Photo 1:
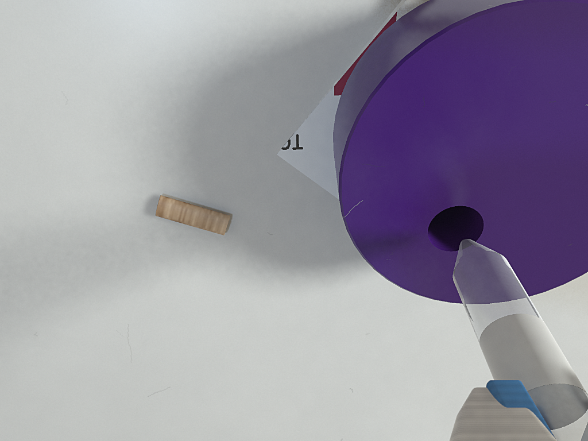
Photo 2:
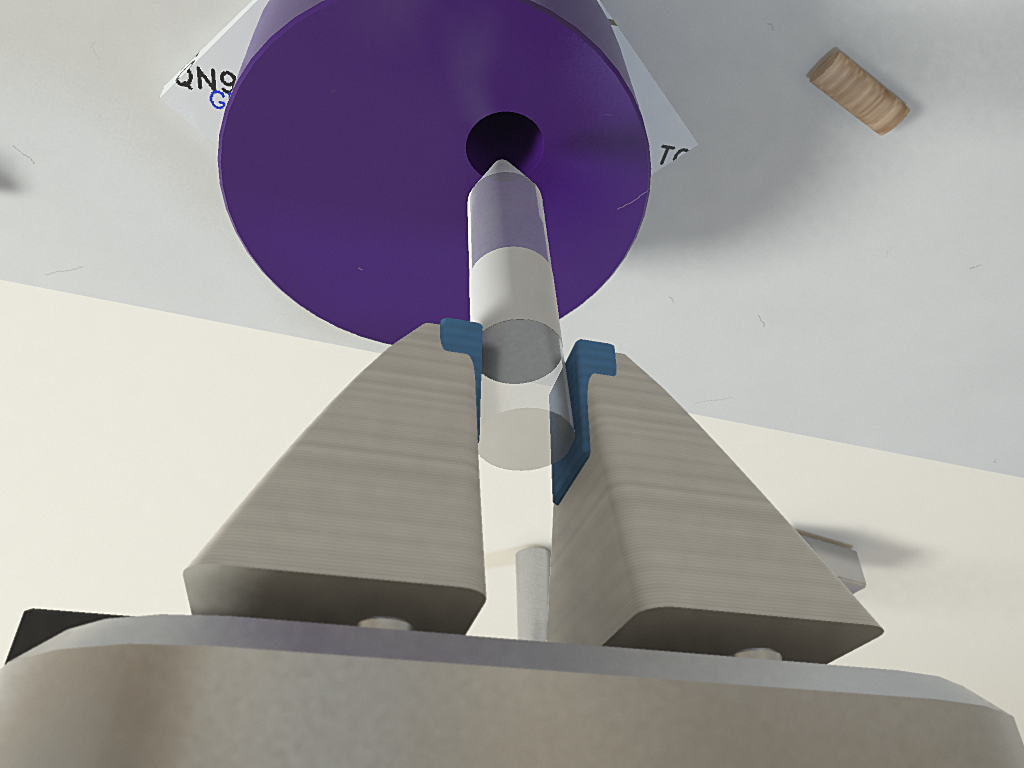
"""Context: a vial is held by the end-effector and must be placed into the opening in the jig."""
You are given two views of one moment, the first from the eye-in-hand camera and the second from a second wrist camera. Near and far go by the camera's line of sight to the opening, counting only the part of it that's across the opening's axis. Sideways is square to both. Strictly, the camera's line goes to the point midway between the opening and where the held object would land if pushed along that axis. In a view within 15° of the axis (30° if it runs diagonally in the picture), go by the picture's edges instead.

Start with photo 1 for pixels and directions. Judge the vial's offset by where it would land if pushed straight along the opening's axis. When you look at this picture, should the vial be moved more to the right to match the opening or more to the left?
left
